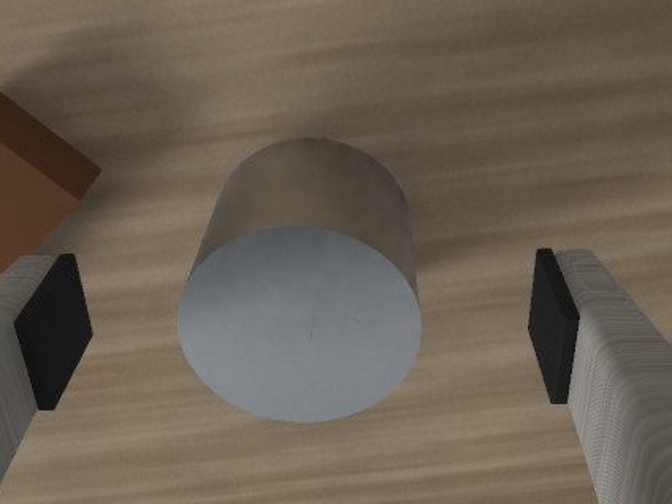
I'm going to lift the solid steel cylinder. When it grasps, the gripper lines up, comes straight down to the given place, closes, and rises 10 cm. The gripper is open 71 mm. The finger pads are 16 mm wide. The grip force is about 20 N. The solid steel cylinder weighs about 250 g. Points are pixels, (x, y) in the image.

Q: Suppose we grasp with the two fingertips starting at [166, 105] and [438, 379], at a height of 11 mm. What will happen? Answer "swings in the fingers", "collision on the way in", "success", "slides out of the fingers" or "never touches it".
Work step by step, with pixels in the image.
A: Way in: clear.
The fingers overlap it by 19 mm from their tips.
Width at the pads: 36 mm
Once gripped, the pads press on it head-on.
Weight: about 250 g
Center of mass: [307, 274], 2 mm horizontally from the middle of where it's gripped
The pads can hold that.
Answer: success
